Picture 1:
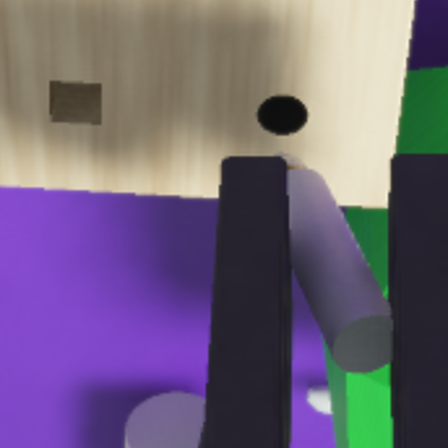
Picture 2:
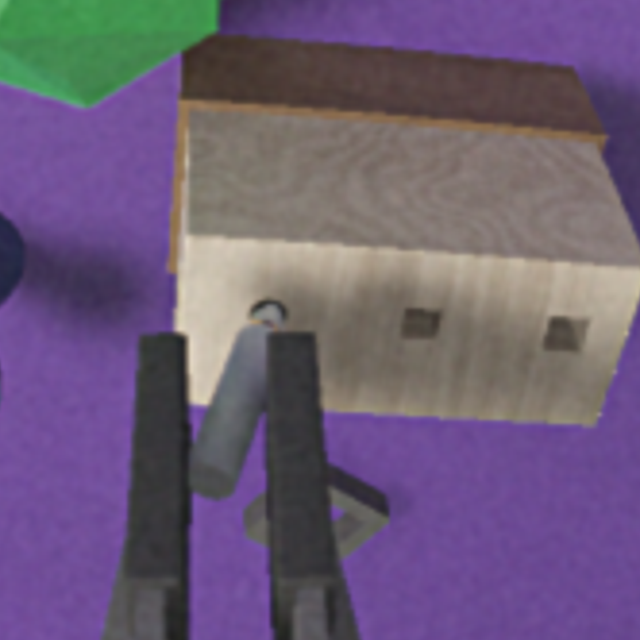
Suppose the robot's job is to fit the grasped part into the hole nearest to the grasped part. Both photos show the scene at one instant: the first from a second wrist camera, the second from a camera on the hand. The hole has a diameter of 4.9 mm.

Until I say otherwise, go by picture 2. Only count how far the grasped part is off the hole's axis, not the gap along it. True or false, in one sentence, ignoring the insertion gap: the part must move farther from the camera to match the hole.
True, it must move farther from the camera.
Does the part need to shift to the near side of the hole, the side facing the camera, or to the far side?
far
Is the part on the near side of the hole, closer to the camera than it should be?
Yes
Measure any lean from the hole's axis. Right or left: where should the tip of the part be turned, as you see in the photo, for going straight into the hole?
left
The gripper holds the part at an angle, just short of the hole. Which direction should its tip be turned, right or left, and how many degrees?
Left, 16 degrees
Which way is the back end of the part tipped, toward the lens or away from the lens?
Away from the lens
